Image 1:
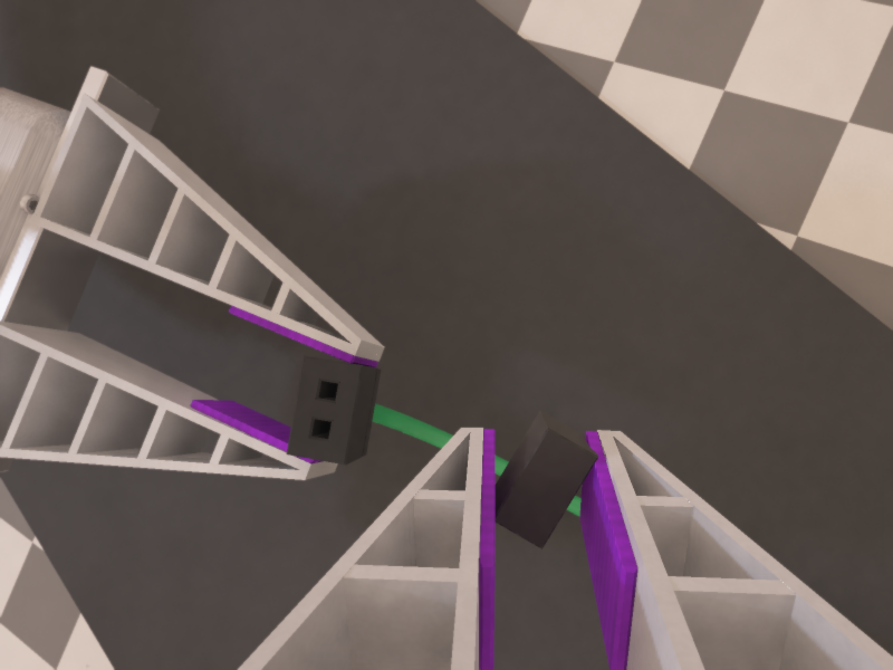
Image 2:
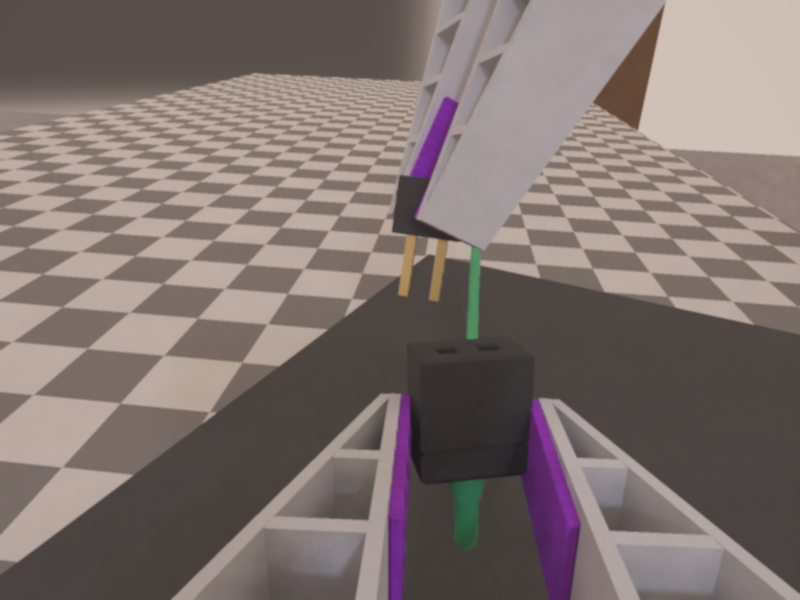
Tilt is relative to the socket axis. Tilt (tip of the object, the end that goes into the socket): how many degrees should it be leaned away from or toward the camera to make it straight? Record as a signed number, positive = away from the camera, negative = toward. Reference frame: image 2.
4.1°
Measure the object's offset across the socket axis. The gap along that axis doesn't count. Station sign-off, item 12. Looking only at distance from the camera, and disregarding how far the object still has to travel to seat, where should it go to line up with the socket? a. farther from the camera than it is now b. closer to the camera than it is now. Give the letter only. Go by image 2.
b
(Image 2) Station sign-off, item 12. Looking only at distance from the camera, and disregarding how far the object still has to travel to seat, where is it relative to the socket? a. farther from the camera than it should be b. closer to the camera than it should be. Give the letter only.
a
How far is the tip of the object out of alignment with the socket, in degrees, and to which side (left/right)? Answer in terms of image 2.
8.7 degrees, left
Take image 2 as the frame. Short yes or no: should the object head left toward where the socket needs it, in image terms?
No
